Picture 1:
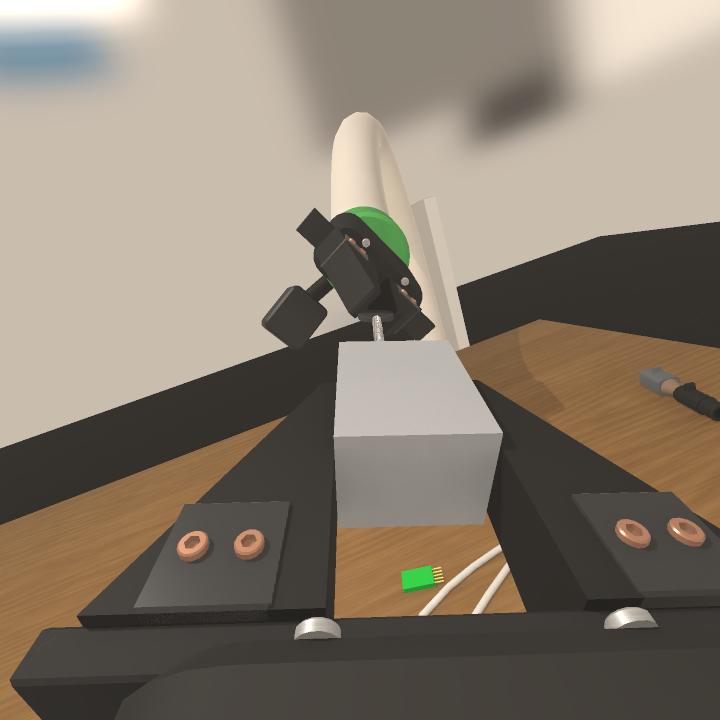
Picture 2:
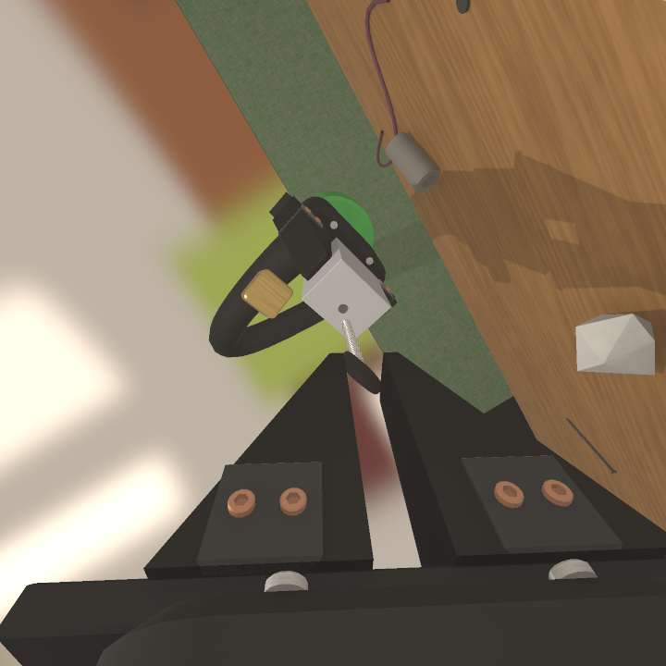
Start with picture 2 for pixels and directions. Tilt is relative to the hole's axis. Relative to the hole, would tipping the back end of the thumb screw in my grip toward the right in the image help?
No
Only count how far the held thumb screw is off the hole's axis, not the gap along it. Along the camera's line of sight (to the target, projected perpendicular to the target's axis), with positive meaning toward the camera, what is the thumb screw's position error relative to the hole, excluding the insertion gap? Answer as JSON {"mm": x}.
{"mm": 3.5}
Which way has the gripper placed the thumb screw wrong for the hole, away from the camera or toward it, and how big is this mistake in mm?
Toward the camera, 3.5 mm.
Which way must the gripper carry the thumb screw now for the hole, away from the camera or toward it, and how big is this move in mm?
Away from the camera, 3.5 mm.
